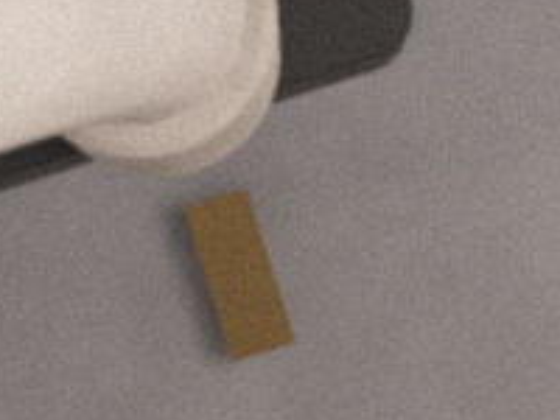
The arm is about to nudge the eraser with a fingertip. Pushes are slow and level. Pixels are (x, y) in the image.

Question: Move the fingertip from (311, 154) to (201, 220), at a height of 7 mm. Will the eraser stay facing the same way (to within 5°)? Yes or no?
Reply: No
